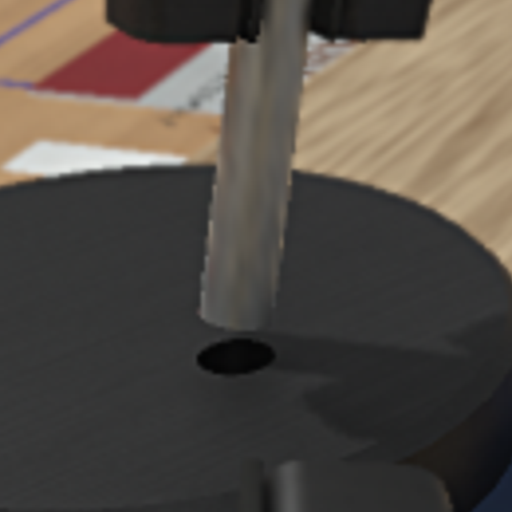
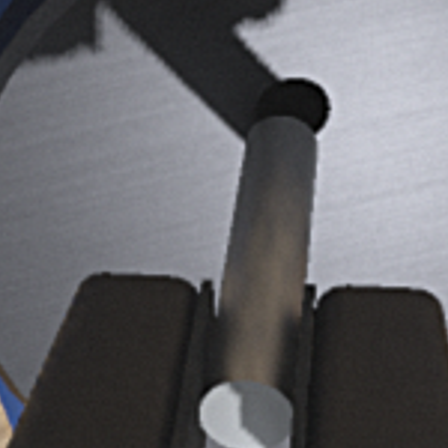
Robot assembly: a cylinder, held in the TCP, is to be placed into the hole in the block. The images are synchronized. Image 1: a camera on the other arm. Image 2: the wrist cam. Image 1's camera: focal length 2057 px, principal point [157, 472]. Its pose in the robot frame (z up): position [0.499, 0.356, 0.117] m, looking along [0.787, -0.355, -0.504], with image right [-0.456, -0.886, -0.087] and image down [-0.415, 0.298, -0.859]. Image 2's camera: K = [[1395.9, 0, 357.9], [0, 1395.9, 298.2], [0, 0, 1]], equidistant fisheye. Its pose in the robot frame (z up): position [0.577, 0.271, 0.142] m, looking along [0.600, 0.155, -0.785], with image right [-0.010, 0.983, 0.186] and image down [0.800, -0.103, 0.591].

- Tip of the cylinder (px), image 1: [236, 316]
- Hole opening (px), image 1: [235, 356]
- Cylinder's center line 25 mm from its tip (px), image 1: [271, 20]
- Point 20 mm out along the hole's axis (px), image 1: [218, 131]
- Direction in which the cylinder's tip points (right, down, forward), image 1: [-0.10, 0.90, 0.42]
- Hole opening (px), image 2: [293, 111]
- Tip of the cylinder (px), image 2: [281, 147]
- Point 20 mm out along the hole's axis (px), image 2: [332, 241]
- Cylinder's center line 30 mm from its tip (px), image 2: [252, 376]
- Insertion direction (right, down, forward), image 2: [-0.19, -0.59, 0.79]
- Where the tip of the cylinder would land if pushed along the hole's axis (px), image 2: [277, 133]
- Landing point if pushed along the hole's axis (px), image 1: [238, 343]
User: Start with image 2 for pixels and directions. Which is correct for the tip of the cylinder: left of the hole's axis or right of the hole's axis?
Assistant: Left
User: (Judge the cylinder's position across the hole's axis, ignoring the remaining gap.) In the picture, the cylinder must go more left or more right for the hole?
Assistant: More right
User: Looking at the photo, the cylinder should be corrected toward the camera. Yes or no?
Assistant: Yes
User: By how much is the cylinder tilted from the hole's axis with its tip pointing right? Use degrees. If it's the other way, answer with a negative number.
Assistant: 11.7
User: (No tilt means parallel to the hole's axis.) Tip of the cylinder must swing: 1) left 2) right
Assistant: 1
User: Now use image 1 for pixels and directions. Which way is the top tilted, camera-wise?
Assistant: Away from the camera.
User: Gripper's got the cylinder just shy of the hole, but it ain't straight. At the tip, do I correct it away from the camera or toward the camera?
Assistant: Away
